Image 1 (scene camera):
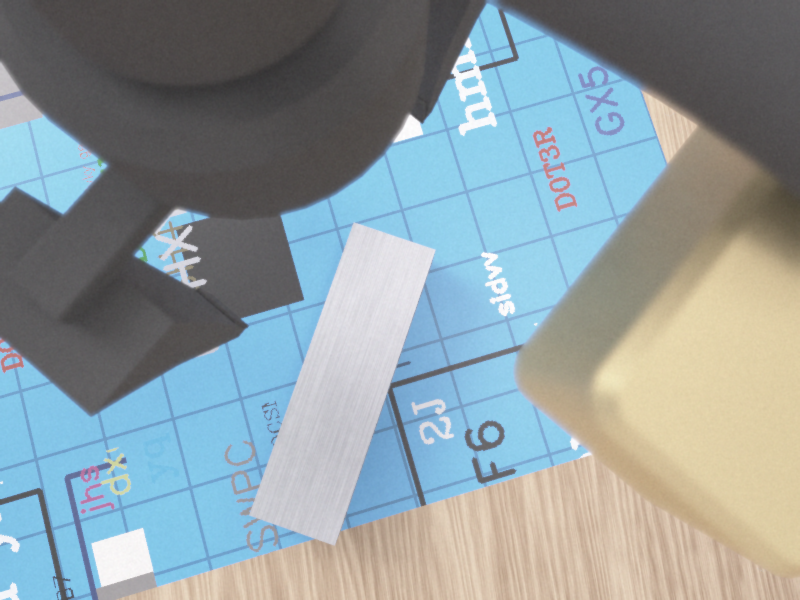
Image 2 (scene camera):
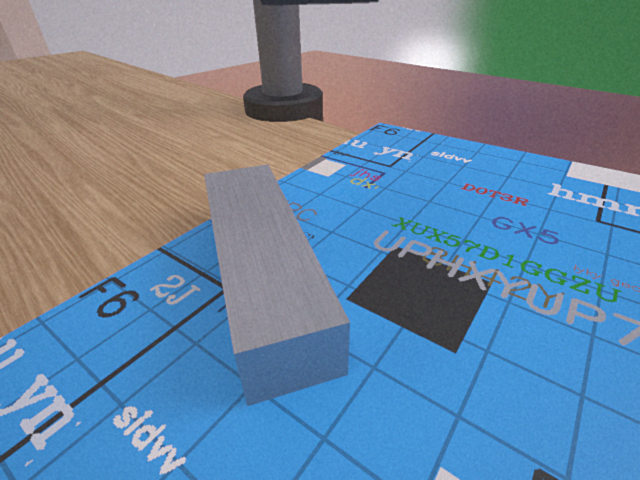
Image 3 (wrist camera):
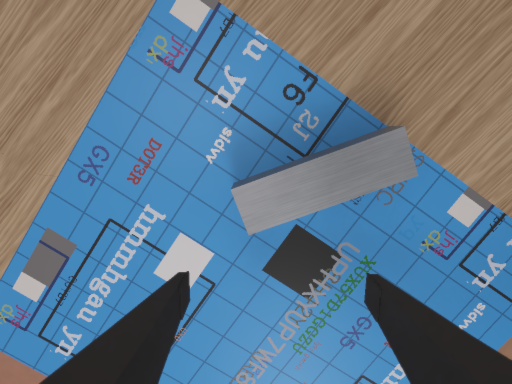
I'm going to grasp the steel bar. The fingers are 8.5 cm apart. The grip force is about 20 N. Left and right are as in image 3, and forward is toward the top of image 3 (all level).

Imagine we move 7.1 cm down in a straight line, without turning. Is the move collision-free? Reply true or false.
true
